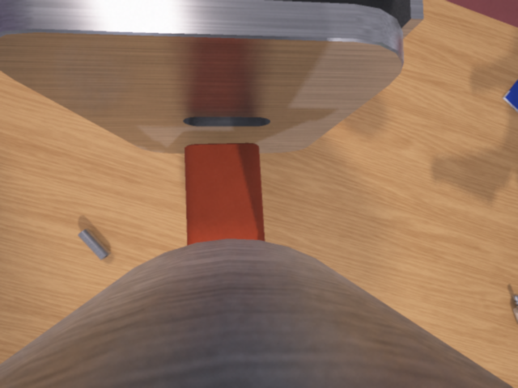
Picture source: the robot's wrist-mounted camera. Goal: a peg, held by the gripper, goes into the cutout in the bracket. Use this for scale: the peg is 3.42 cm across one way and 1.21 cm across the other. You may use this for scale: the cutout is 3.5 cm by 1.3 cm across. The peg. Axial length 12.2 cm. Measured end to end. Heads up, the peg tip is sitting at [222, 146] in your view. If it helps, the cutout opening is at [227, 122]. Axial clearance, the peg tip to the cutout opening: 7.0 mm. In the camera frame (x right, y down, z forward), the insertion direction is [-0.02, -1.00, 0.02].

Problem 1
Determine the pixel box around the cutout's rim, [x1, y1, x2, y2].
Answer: [183, 116, 270, 126]
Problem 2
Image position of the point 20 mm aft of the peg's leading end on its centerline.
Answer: [224, 189]
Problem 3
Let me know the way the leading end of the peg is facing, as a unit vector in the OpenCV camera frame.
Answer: [-0.06, -0.99, 0.11]
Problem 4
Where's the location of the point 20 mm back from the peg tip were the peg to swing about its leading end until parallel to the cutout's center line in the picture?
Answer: [223, 190]
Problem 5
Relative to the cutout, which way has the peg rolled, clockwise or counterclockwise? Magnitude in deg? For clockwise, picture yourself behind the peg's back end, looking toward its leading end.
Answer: 2.0 degrees clockwise
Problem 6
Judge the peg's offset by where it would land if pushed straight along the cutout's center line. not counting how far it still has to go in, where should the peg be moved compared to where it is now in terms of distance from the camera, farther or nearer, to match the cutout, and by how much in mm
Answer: nearer, 15.3 mm
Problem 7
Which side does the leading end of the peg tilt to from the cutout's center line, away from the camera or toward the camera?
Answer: away
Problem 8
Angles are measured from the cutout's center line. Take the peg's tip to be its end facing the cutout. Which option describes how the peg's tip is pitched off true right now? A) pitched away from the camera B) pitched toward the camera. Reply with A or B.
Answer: A
